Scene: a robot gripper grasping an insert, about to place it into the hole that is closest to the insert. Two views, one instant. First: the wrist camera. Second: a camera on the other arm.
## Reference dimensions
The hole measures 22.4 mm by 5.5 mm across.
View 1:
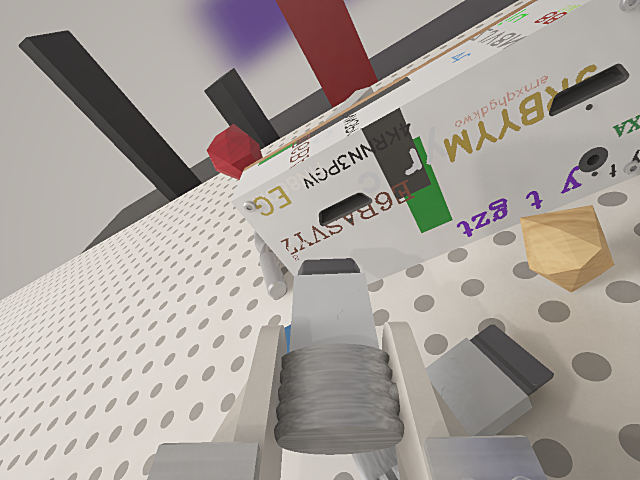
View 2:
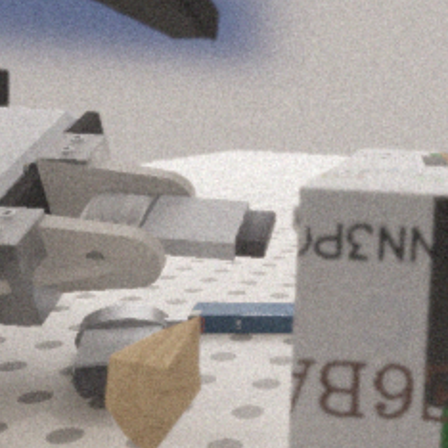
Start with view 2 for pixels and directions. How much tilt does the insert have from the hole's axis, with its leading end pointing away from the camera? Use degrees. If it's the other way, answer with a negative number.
1.6
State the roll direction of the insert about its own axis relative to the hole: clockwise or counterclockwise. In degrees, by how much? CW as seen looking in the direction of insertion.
clockwise, 28.0°
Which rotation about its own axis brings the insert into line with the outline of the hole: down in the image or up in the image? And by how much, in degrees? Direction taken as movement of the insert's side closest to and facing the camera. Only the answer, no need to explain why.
up, 28.0°
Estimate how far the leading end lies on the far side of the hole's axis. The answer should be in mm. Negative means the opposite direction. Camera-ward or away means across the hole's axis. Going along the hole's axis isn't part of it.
9.2
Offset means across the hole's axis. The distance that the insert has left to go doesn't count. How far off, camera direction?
9.2 mm too far from the camera.
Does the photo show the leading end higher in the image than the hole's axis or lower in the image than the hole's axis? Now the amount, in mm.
lower, 0.6 mm
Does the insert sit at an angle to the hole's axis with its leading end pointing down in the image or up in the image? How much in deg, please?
down, 1.2°
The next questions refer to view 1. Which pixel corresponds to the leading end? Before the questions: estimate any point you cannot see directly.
(328, 264)
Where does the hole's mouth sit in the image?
(343, 208)
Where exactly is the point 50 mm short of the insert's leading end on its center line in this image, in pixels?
(337, 401)
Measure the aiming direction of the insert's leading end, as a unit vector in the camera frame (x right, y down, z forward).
[-0.02, -0.57, 0.82]
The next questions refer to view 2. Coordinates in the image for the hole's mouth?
(352, 234)
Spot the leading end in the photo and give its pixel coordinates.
(271, 232)
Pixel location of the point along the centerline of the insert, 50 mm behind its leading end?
(117, 220)
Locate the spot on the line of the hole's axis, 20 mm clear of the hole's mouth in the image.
(288, 231)
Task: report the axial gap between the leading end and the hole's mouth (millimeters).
27.4 mm
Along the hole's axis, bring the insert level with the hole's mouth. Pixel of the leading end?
(354, 236)
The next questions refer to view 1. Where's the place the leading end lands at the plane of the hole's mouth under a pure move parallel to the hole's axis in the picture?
(326, 221)
